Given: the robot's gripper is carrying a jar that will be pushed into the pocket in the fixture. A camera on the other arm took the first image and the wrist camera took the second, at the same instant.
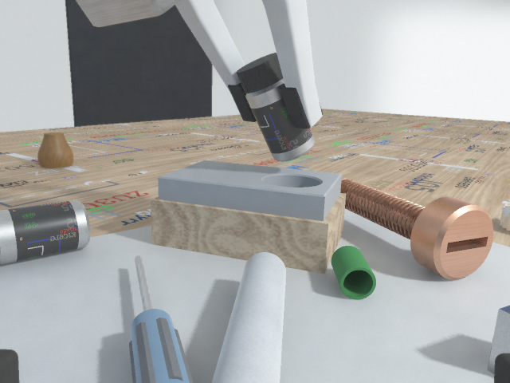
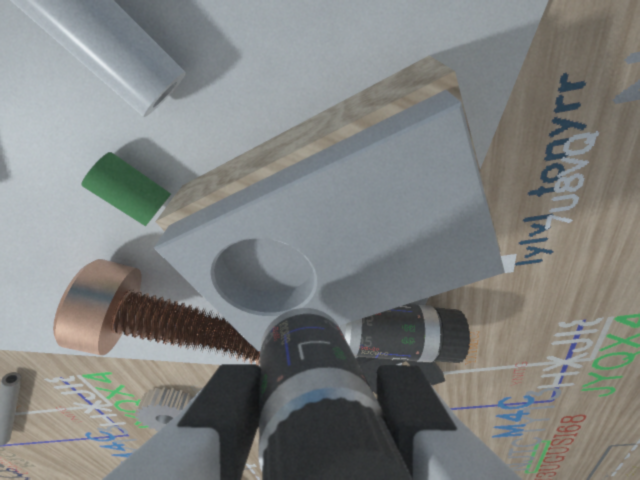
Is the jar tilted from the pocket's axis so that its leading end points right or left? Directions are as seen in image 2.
Left

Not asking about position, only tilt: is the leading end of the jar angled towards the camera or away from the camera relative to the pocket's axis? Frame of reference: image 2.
Away

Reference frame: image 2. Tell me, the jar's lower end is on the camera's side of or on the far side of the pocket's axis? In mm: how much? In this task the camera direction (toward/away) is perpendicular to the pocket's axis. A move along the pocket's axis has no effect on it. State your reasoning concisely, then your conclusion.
Image 2: leading end at (302, 344), pocket at (264, 280)
Image 1: leading end at (295, 152), pocket at (291, 179)
Let g be the gap along the axis, d the offset away from image 2's camera, and s the offset to the right in image 2
s ≈ 14.6 mm
In image 2 it looks 17.3 mm out along the axis: 0.7 g + 0.71 d - 0.07 s = 17.3
In image 1 it looks 16.5 mm out along the axis: 0.98 g + 0.14 d + 0.17 s = 16.5
Solving: g = 12.4 mm, d = 13.6 mm
Answer: Far side, 13.6 mm

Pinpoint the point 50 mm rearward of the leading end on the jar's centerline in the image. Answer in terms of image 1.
(261, 72)

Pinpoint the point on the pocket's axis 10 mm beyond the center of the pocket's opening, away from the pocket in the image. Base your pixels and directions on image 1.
(292, 162)

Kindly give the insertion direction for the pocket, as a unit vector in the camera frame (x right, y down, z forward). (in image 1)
[-0.03, 0.97, 0.25]

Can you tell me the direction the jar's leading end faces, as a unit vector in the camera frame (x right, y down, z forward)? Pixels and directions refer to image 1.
[0.41, 0.83, 0.38]

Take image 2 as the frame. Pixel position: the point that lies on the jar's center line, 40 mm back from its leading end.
(324, 441)

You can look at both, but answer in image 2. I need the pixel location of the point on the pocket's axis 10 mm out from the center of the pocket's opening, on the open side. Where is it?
(259, 304)

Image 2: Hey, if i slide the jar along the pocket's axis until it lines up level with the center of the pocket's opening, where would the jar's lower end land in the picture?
(304, 314)

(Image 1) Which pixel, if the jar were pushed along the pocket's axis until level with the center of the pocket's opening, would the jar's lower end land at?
(293, 172)

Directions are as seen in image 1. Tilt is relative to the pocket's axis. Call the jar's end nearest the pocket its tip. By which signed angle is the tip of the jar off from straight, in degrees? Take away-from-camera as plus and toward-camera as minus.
+13°
